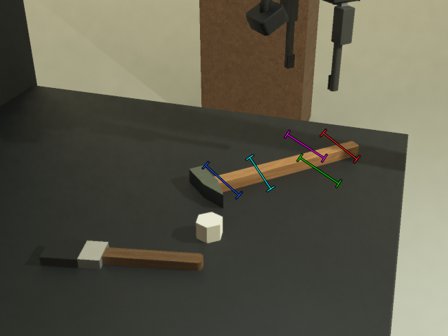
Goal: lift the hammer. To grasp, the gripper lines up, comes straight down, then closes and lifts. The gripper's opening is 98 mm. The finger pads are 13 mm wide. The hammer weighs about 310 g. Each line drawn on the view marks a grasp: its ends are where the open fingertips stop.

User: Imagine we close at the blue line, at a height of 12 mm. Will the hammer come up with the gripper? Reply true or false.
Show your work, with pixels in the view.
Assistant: Open fingertips: (205, 165) and (238, 195)
Way in: clear.
The fingers overlap it by 5 mm from their tips.
Width at the pads: 20 mm
Once gripped, the pads press on it head-on.
Weight: about 310 g
Center of mass: (220, 181), 4 mm horizontally from the middle of where it's gripped
The pads can hold that.
Answer: true
